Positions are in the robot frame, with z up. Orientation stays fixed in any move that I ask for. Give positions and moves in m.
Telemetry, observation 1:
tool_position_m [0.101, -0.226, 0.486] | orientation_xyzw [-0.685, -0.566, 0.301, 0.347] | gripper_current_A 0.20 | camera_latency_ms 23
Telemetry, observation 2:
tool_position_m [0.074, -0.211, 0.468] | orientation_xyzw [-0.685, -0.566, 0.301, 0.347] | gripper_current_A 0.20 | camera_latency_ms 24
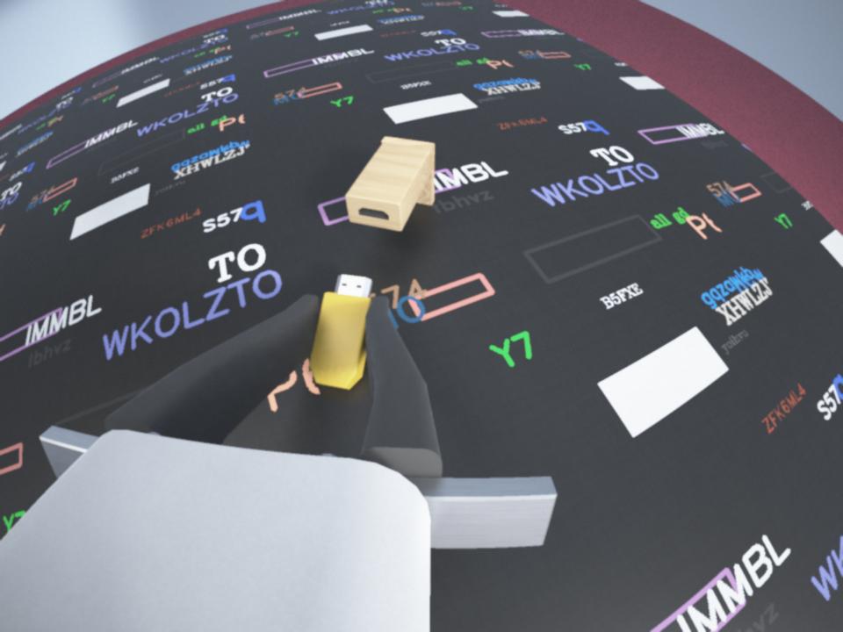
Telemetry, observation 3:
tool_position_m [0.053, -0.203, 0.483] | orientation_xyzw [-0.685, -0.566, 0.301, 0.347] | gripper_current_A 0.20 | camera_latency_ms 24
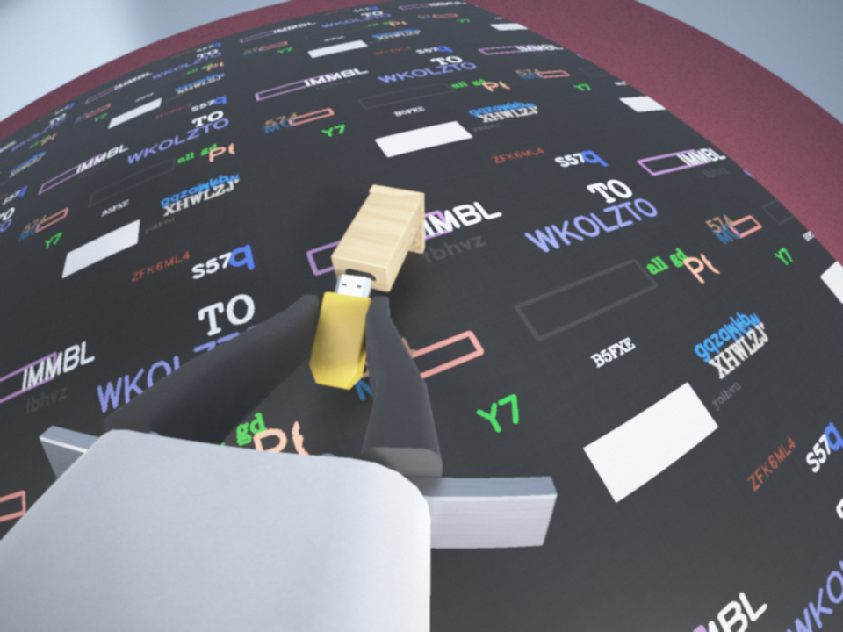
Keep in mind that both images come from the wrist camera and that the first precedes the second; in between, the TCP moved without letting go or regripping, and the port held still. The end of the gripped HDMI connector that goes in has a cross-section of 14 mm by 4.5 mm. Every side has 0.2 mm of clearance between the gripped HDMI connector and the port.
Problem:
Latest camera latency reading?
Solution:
24 ms
